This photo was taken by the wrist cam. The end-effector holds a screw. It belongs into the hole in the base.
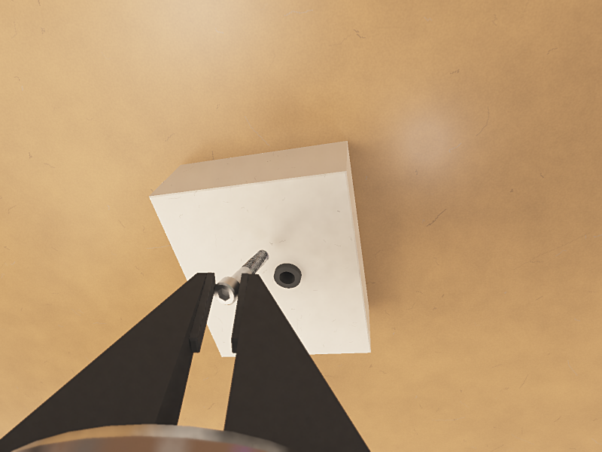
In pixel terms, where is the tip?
(263, 255)
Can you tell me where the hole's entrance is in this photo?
(287, 277)
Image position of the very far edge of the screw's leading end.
(261, 260)
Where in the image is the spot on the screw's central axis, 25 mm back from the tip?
(229, 288)
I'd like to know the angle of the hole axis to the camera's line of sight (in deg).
41.5 degrees
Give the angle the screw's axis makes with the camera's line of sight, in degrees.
35.3 degrees
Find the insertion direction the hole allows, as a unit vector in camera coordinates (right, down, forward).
[0.12, -0.53, 0.84]
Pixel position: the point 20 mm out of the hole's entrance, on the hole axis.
(278, 314)
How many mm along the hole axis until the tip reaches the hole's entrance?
6.2 mm
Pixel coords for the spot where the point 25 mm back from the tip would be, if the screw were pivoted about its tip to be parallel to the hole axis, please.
(246, 303)
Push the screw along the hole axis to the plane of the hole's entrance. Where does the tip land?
(266, 245)
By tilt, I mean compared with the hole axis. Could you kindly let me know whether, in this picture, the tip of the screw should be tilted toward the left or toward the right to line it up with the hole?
The tip should be tilted toward the left.
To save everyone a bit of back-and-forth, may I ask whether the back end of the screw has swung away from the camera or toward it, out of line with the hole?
Toward
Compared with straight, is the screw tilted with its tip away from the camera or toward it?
It's tilted with its tip away from the camera.
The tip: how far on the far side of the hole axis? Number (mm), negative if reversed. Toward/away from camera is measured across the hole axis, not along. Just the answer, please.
-12.9
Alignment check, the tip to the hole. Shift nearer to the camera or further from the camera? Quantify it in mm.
further, 12.9 mm
